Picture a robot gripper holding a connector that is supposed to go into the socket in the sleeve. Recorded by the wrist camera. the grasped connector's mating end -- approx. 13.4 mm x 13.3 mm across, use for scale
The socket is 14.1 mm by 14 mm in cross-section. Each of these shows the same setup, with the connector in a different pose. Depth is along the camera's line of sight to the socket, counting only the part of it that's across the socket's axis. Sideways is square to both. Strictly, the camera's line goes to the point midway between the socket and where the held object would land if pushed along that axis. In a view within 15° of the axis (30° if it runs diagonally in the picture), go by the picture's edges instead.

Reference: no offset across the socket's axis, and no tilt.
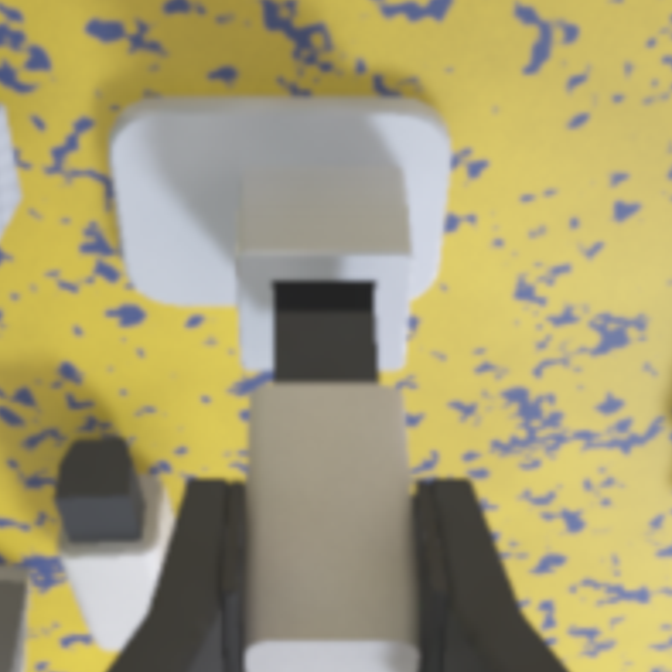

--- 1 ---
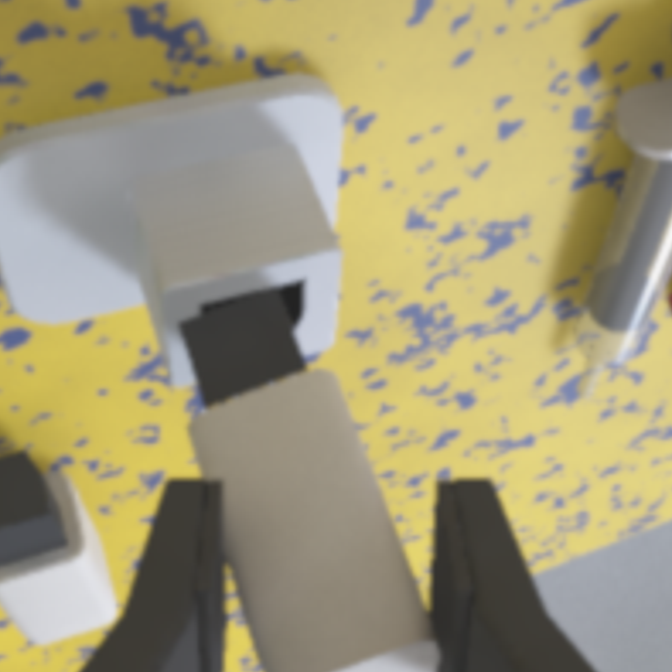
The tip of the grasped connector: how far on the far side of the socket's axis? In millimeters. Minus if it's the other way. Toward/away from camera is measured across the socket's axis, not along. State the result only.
0.0
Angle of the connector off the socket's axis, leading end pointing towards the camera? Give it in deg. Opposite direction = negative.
0
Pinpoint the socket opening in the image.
(253, 322)

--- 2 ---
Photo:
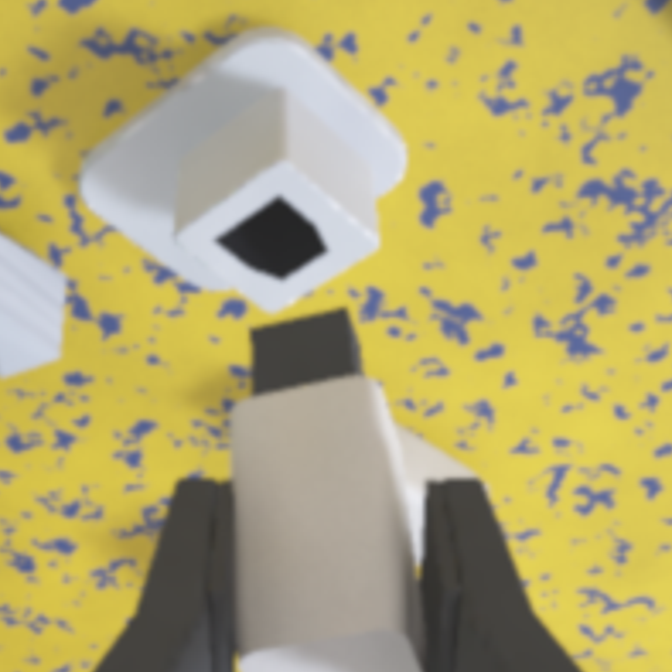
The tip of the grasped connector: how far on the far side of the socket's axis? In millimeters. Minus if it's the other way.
-6.3
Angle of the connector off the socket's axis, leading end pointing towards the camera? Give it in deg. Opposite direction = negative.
-2
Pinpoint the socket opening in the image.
(276, 242)

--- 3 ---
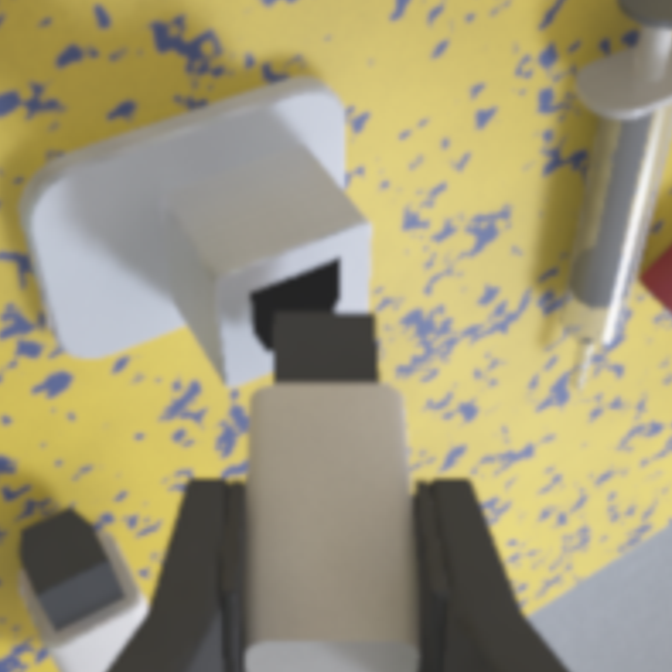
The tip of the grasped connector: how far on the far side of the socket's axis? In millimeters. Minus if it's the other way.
-0.1
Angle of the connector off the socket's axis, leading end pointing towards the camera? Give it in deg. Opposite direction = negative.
-14
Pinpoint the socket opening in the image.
(296, 308)

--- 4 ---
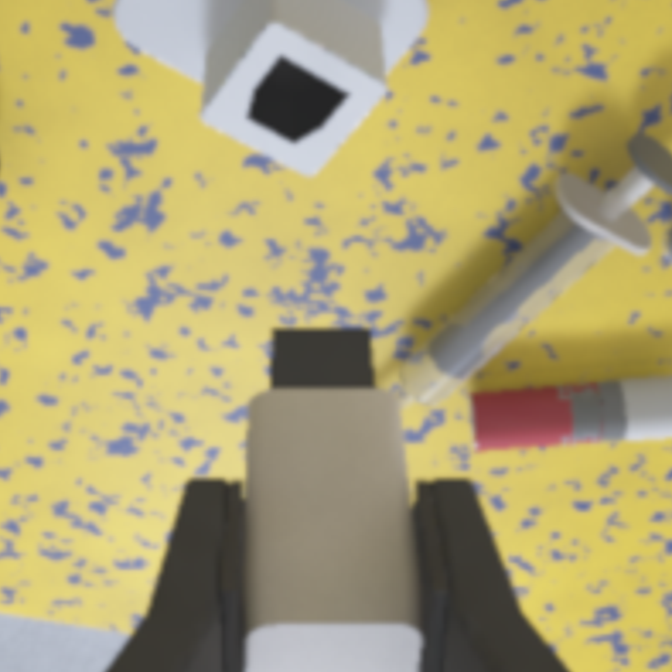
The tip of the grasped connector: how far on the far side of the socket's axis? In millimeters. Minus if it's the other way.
2.6
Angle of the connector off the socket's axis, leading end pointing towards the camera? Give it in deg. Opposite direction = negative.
-6
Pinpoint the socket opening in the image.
(292, 103)

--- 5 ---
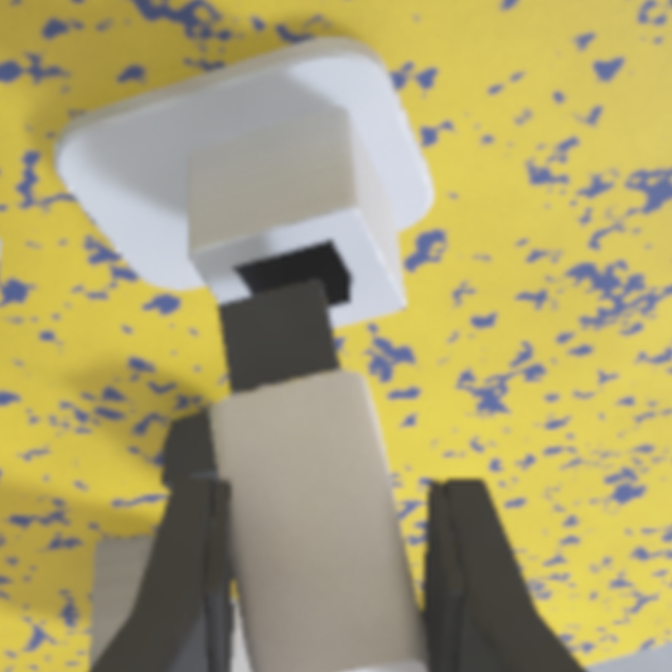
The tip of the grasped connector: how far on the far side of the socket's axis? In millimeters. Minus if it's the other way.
-2.0
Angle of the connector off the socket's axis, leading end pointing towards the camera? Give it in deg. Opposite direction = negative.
6
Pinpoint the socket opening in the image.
(300, 283)

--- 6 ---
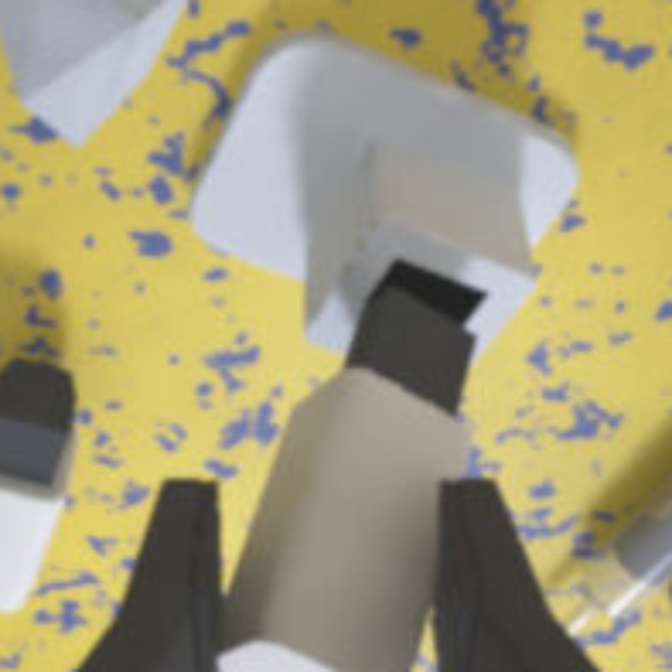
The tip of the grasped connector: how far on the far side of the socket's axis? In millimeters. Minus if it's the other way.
0.7
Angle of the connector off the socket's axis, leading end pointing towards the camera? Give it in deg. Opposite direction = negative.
11
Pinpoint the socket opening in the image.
(417, 311)

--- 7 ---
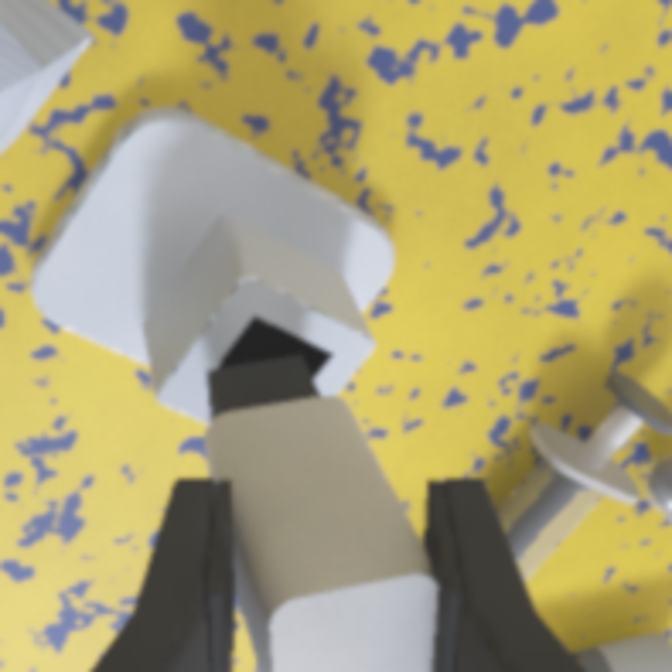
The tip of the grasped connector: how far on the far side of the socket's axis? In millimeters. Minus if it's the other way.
2.1
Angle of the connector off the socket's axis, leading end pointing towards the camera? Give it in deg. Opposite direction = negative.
-4
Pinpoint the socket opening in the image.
(266, 371)
